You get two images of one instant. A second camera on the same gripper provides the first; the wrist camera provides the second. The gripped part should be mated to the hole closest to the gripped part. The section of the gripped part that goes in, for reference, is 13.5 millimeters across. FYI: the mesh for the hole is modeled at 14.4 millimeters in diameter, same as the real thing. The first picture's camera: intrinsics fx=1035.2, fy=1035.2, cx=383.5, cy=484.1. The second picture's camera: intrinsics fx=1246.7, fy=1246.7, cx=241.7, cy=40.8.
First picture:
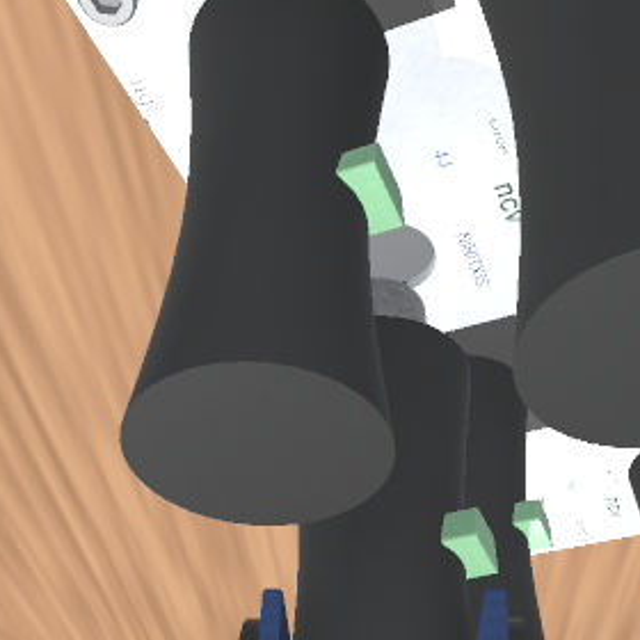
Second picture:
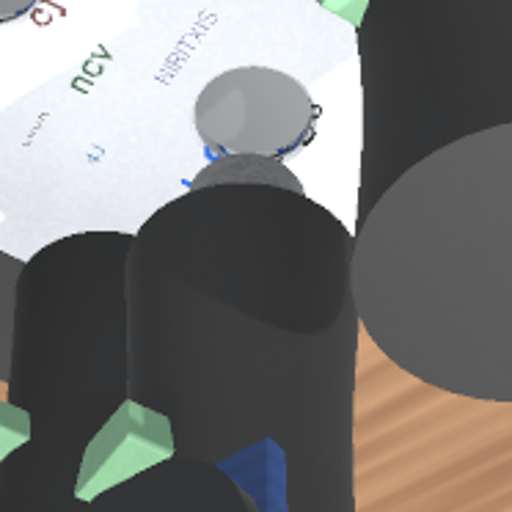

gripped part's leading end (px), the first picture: [378, 310]
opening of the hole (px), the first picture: [388, 261]
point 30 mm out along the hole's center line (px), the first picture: [390, 417]
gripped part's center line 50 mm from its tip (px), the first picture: [382, 623]
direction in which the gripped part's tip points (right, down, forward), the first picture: [-0.01, -0.82, 0.58]
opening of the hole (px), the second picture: [252, 119]
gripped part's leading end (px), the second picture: [246, 198]
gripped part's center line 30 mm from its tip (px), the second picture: [240, 399]
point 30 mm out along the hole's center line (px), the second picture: [251, 290]
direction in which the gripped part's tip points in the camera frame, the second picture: [0.02, -0.52, 0.85]
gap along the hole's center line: 12 mm
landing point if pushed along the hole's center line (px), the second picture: [247, 135]
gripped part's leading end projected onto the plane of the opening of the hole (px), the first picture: [378, 251]
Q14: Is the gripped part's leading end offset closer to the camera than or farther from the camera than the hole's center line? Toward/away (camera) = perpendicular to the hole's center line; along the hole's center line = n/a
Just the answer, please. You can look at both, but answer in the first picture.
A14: closer
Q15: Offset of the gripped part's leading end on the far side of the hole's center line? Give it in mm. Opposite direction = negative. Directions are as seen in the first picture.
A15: -2
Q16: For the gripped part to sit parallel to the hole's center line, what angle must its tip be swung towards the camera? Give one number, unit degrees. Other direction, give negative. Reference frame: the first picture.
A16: 0
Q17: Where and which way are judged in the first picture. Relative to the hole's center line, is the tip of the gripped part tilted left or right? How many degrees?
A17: 0°
